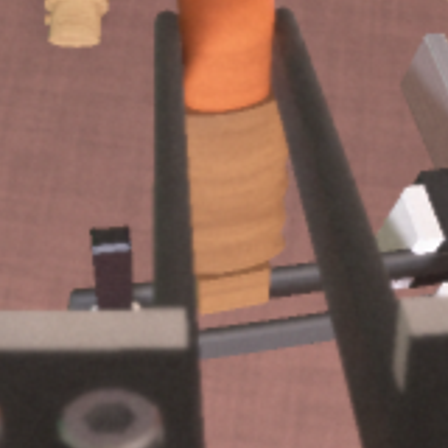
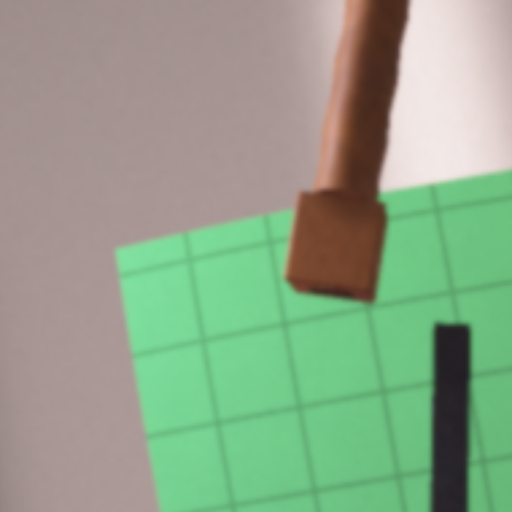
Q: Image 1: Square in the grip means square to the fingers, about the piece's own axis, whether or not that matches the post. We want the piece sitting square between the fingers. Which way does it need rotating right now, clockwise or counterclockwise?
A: It needs rotating clockwise, by 9°.
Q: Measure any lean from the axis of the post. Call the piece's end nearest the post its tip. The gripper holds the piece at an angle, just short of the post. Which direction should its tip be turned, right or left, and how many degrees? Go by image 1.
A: Left, 4 degrees
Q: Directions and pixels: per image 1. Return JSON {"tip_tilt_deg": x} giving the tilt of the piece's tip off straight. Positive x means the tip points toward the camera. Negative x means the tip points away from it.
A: {"tip_tilt_deg": 7}
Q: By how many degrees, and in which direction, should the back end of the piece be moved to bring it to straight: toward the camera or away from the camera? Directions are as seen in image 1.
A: 7°, toward the camera
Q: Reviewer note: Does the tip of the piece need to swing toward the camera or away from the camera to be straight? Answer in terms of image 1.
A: The tip needs to swing 7° away from the camera.
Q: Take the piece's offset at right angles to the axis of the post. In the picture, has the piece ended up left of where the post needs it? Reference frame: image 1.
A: No
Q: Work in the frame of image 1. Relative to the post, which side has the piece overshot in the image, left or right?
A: Right
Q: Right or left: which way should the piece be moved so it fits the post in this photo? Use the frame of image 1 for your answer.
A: left
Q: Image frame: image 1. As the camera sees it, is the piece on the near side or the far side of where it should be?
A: the near side
